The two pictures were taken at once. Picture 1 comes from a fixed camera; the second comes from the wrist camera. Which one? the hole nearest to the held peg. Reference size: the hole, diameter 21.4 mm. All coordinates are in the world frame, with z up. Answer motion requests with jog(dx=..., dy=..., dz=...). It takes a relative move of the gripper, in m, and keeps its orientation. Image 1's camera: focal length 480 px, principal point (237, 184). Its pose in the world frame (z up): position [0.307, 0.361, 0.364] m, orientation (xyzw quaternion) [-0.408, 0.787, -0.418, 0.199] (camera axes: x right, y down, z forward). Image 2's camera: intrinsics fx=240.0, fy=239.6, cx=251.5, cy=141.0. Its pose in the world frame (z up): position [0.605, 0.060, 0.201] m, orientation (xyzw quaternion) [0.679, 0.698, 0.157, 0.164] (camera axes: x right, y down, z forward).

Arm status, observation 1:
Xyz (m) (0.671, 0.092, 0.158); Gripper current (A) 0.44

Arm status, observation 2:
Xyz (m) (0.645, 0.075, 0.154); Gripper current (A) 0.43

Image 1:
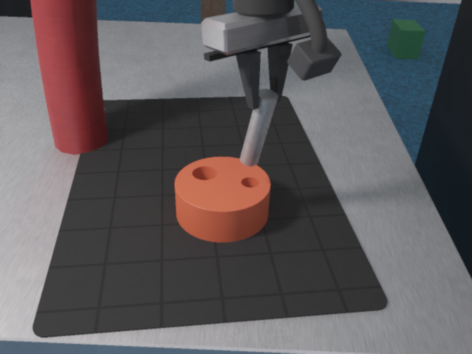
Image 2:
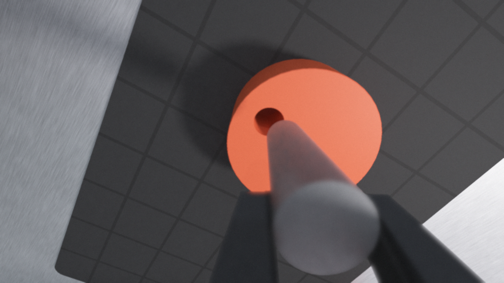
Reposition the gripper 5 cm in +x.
jog(dx=0.050, dy=0.000, dz=0.000)

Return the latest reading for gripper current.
0.43 A

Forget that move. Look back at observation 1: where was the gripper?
(0.671, 0.092, 0.158)
